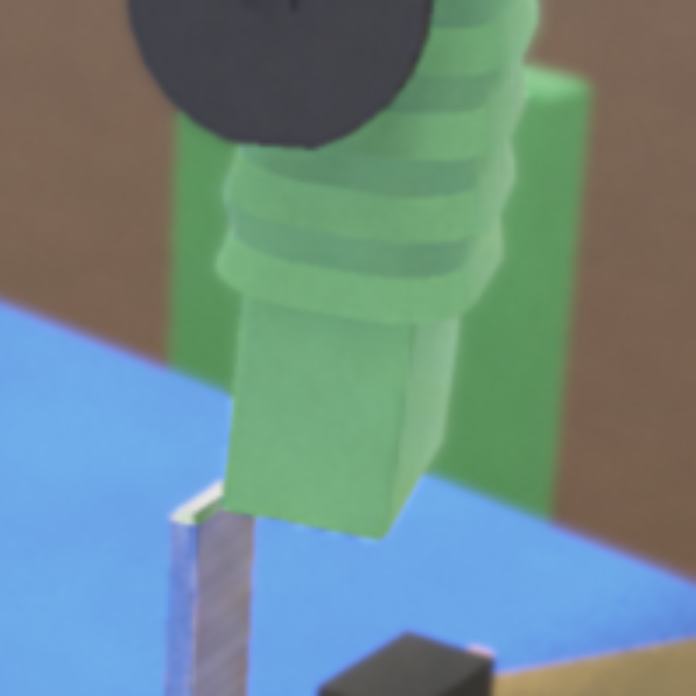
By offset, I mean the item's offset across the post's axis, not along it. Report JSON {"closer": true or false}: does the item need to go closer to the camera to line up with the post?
{"closer": false}

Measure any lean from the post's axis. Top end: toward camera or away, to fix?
away

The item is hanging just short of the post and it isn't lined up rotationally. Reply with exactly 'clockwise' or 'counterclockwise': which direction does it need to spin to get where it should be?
clockwise

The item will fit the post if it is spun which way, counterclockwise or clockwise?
clockwise

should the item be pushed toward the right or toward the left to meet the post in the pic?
toward the left

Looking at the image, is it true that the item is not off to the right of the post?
No

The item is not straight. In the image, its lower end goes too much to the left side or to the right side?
left
